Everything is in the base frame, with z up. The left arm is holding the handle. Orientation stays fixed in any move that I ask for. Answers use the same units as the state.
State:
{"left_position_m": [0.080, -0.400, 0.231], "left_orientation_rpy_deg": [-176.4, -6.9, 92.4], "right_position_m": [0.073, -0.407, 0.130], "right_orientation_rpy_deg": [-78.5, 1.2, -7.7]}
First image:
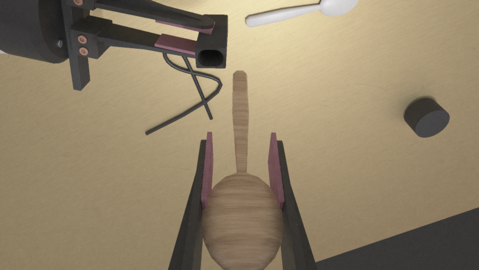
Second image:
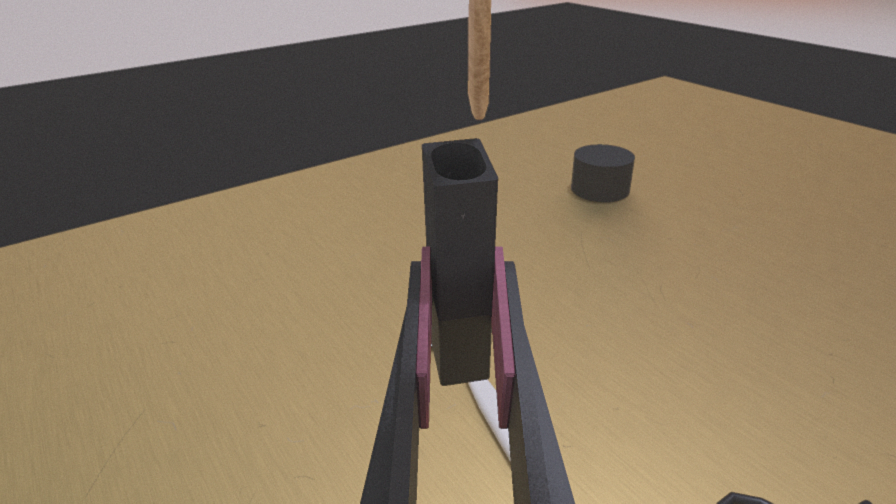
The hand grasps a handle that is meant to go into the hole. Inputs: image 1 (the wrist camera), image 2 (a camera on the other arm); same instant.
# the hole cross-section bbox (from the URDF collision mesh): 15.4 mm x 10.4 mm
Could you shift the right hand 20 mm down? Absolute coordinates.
[0.073, -0.407, 0.110]
